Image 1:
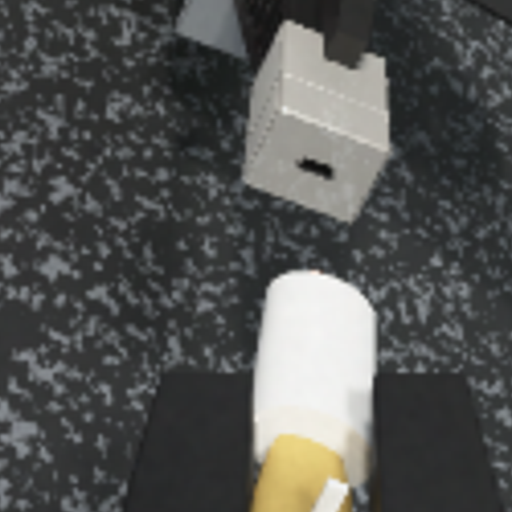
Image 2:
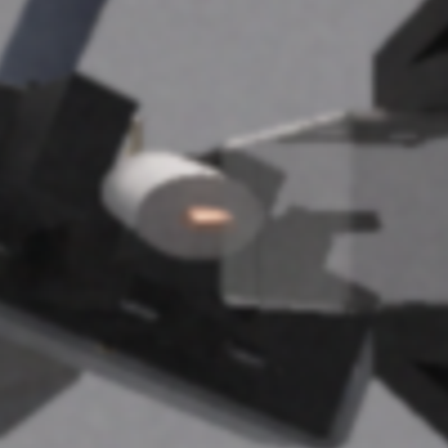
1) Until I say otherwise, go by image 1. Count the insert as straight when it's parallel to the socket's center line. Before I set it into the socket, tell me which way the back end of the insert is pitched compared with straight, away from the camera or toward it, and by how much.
Toward the camera by 9°
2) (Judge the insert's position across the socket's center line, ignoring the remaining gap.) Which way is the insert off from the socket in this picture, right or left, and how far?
Right, 0.9 mm
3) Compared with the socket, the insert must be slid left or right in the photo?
Left
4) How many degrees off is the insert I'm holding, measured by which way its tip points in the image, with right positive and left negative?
2°
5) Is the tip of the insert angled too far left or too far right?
Too far right
